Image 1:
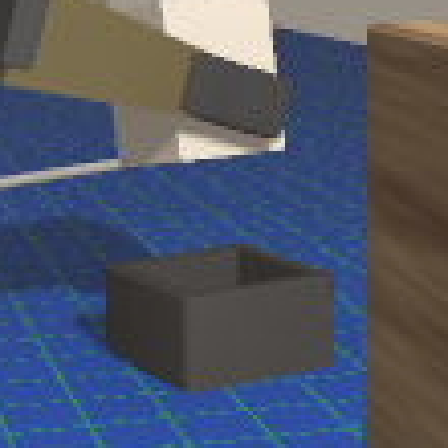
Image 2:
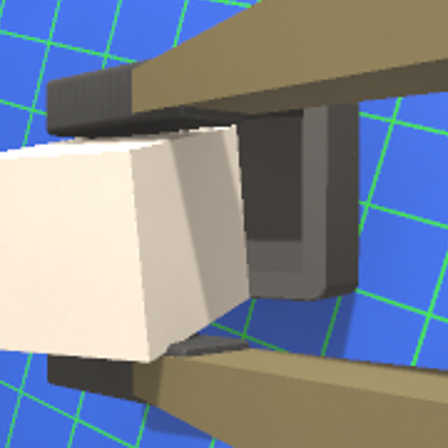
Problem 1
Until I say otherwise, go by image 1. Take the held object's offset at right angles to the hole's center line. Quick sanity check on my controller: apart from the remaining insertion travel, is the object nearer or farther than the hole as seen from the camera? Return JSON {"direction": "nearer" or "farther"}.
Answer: {"direction": "farther"}
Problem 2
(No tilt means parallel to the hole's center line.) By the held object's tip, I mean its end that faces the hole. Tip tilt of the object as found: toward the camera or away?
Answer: As found, the tip is tilted 9° toward the camera.
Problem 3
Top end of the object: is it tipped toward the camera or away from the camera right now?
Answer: away
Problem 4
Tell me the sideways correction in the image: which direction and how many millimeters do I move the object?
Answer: Right, 3 mm
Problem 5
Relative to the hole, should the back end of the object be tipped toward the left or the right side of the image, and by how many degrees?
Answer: Toward the right side, 6 degrees
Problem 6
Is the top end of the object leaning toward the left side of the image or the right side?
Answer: Left side
